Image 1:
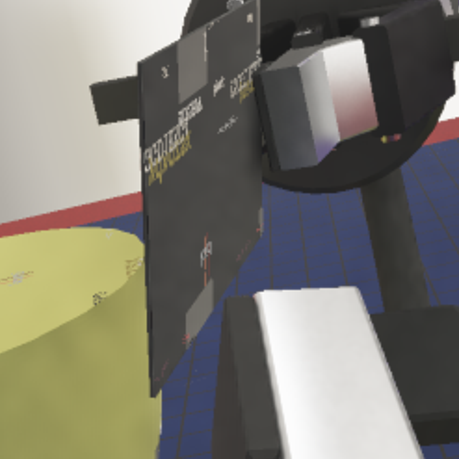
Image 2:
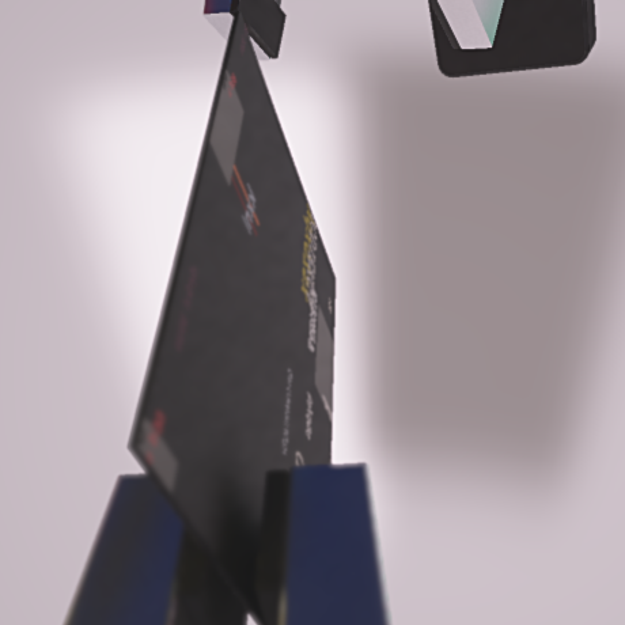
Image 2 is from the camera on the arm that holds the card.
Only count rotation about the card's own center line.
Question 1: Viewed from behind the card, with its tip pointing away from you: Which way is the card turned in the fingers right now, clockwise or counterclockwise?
Counterclockwise
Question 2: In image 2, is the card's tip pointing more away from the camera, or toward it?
Away
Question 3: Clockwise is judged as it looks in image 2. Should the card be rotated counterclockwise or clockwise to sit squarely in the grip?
Clockwise
